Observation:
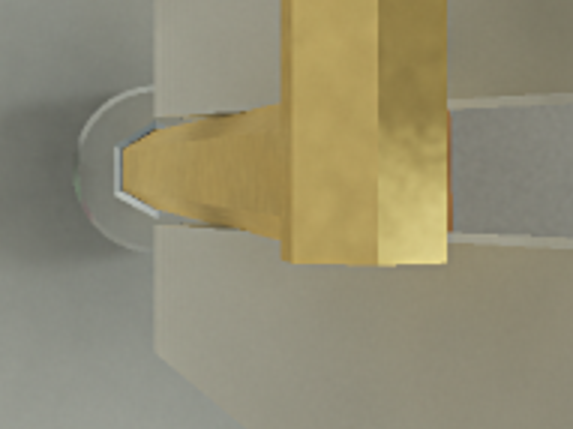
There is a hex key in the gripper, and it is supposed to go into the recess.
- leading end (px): (156, 169)
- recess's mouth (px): (156, 169)
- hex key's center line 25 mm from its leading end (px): (190, 170)
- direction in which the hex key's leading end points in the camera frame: [-0.11, 0.00, 0.99]
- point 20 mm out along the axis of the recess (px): (157, 172)
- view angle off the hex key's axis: 4°
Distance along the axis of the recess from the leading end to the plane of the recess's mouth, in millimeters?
Can't tell exactly when looking along the axis: roughly 0 to 8 mm. A look from the side would settle it.
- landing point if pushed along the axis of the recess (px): (156, 169)
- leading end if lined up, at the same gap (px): (156, 170)
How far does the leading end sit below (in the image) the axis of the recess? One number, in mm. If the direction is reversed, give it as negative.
0.0
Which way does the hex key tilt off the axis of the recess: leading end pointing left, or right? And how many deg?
4° left
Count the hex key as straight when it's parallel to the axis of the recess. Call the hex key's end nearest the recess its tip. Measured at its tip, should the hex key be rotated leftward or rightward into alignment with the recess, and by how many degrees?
Rightward, 4°
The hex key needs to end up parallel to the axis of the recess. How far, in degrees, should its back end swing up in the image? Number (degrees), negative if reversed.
0
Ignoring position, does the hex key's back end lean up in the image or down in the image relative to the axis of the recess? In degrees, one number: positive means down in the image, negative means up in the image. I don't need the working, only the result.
0
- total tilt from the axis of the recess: 4°
